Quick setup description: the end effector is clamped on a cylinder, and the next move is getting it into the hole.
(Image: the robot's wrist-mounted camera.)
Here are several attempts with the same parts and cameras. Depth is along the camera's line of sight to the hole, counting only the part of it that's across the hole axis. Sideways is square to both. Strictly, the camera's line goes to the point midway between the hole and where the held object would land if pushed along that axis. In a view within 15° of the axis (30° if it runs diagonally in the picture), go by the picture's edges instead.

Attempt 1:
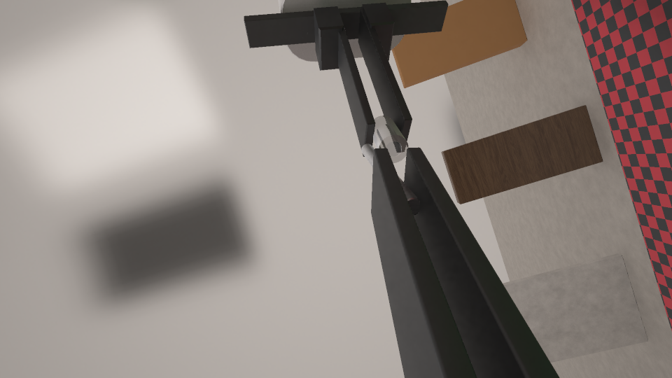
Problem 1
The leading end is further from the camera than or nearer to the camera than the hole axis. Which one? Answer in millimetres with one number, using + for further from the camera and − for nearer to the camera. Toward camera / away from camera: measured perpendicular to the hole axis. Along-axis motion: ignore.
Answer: -5.3
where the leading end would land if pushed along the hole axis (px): [366, 148]
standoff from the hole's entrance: 1.2 mm

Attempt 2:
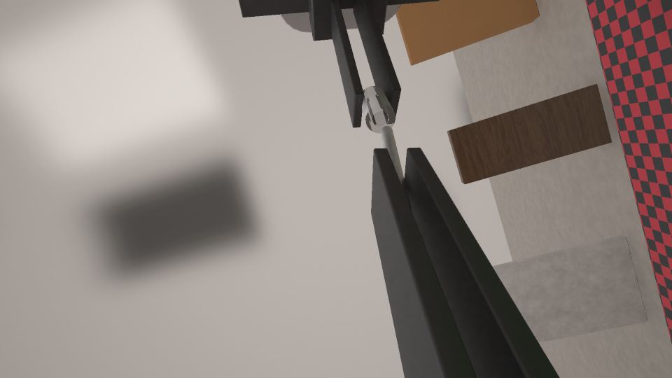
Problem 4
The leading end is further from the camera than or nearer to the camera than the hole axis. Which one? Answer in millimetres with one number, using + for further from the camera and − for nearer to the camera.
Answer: 3.3
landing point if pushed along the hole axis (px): [384, 125]
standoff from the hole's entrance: 6.8 mm

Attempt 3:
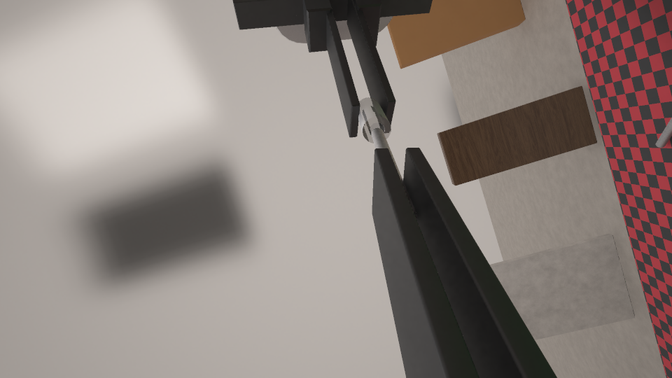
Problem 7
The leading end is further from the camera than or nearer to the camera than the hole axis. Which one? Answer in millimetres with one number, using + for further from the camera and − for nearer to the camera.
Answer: -3.2
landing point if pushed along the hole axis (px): [373, 124]
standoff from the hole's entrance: 11.1 mm

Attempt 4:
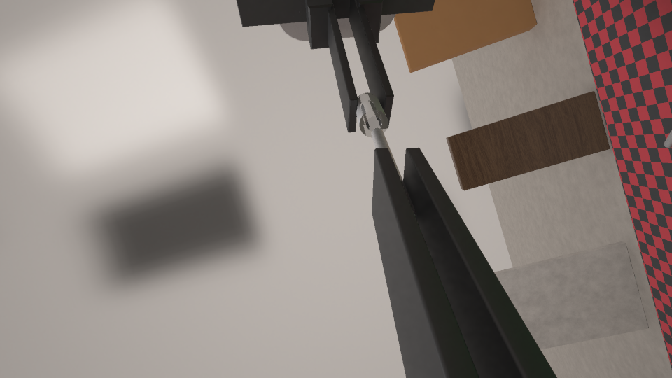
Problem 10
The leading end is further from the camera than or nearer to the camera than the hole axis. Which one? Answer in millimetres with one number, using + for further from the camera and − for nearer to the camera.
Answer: 0.0
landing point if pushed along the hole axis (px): [373, 123]
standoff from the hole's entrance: 11.8 mm

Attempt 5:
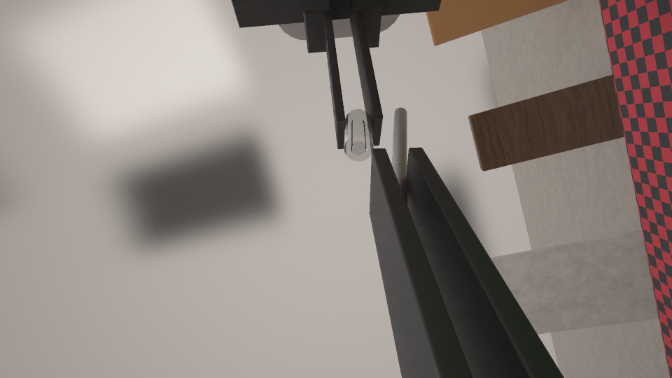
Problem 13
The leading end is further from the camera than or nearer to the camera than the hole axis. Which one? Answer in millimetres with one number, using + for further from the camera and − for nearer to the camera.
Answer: -13.8
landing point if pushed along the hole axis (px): [399, 109]
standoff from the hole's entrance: 3.1 mm

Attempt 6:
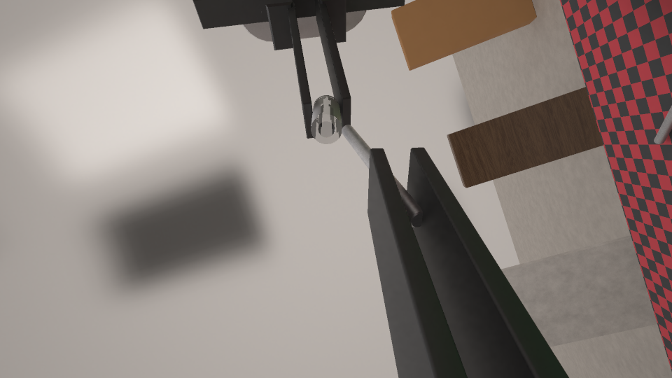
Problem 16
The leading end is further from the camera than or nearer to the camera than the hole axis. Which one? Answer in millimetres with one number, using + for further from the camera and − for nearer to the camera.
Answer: 0.7
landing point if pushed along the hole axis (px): [347, 129]
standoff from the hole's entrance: 0.9 mm

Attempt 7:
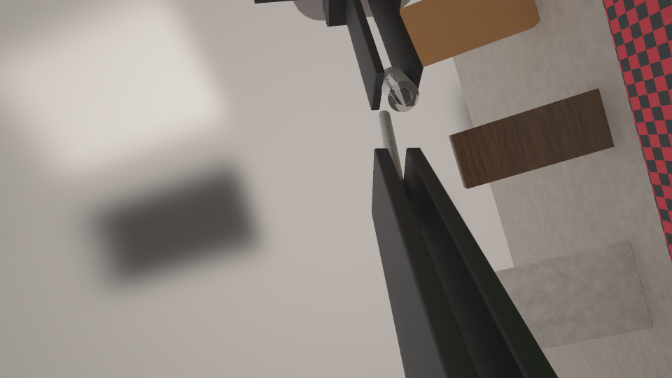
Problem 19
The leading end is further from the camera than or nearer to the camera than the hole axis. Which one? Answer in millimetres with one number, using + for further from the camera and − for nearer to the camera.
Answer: 0.3
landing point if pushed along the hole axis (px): [381, 111]
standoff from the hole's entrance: 5.8 mm

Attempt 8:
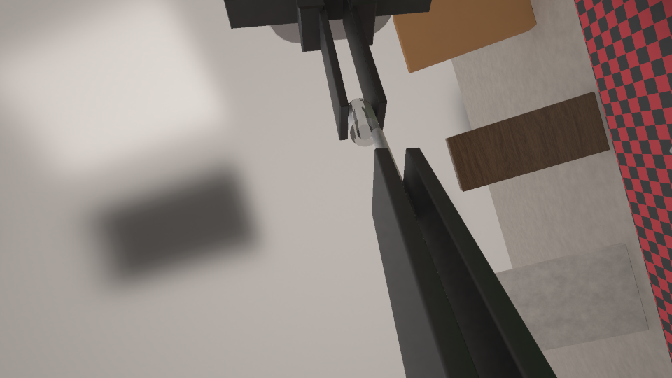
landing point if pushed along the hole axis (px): [376, 132]
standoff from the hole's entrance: 1.6 mm
